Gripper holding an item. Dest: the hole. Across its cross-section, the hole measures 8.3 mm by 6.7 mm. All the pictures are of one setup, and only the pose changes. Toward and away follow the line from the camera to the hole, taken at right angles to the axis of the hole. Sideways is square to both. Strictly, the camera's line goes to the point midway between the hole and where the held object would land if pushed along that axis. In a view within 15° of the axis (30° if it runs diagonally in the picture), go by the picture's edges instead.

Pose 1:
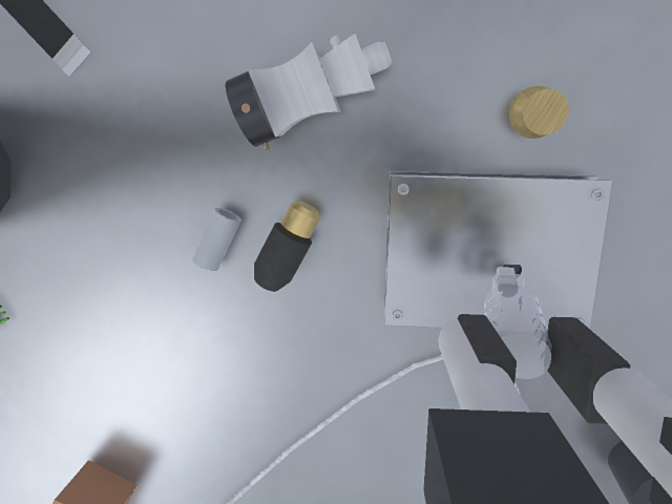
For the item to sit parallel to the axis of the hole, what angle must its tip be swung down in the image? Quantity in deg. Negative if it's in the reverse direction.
6
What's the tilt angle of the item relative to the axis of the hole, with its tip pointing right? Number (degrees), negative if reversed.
9

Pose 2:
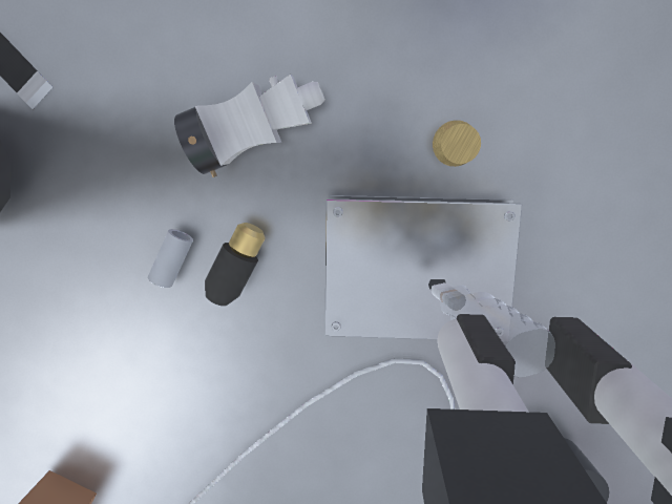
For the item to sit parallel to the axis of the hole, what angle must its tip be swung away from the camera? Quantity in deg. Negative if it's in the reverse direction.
8
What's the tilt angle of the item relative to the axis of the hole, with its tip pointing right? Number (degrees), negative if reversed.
-14

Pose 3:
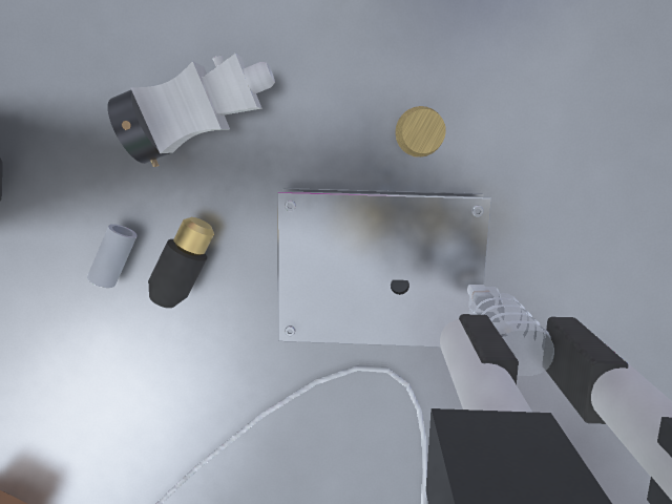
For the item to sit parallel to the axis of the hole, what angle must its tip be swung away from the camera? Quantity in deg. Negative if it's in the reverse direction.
0
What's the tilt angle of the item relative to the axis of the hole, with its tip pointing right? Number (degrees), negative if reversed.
0

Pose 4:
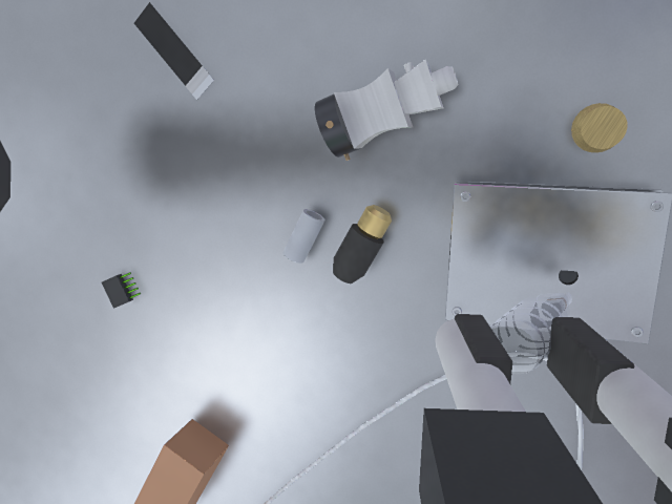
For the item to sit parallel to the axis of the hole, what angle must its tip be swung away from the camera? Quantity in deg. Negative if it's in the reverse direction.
-10
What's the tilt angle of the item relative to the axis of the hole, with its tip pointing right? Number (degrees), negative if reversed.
17

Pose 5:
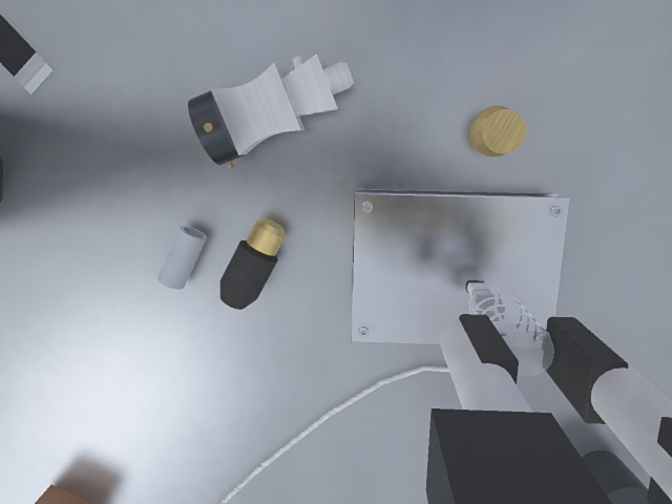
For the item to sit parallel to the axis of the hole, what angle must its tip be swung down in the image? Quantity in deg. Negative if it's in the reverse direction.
0
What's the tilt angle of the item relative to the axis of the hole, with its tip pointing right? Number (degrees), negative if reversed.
0

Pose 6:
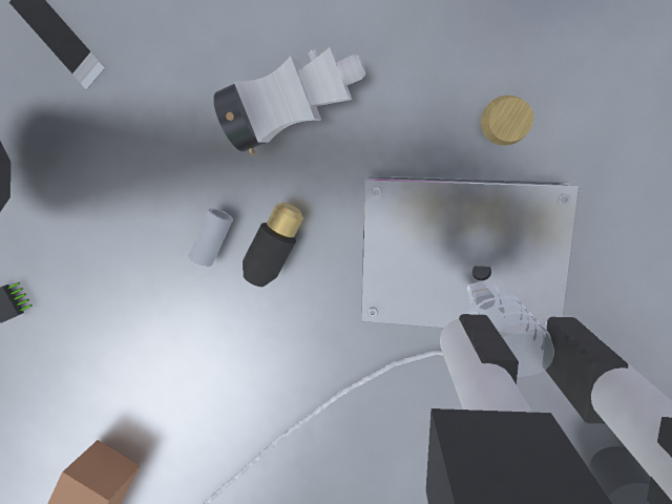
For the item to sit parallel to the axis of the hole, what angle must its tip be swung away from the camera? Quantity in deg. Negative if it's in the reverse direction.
3
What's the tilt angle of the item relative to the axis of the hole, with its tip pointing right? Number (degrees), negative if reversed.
-7

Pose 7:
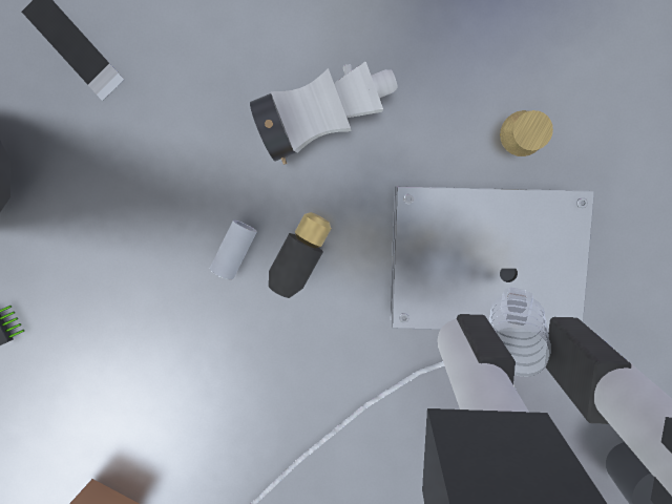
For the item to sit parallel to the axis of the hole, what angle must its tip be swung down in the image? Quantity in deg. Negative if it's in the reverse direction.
4
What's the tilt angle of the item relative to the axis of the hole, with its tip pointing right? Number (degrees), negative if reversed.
16
